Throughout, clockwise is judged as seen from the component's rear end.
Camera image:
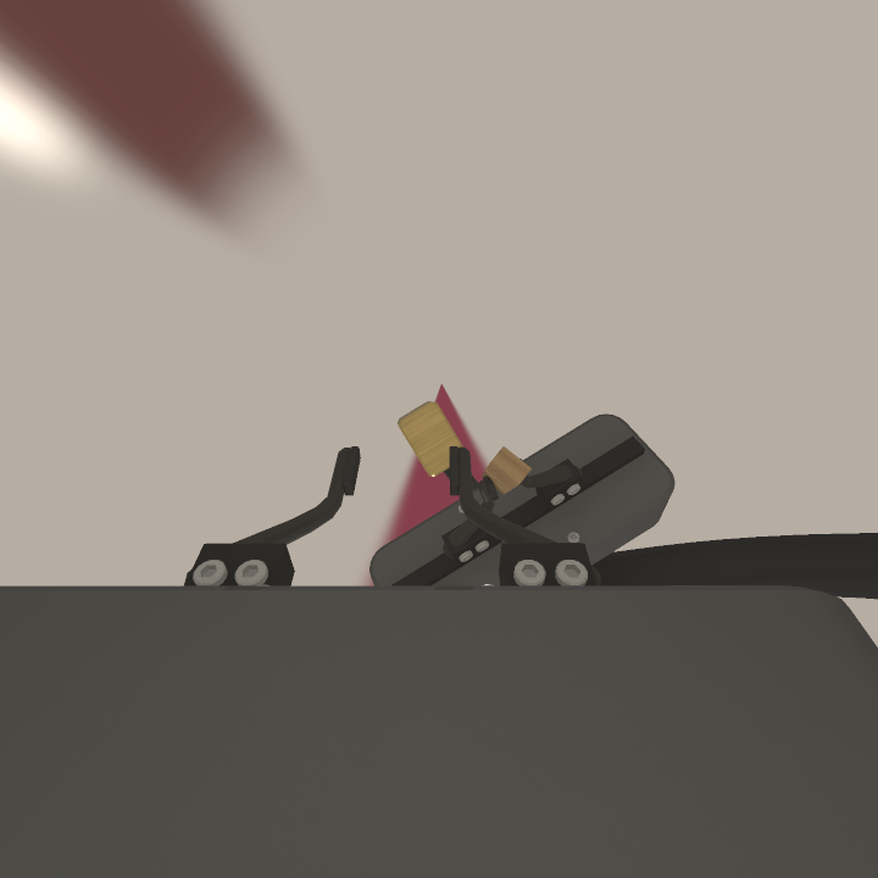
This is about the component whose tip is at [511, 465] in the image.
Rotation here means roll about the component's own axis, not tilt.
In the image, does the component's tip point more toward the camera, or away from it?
Toward

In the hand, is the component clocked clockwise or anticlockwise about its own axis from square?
Clockwise
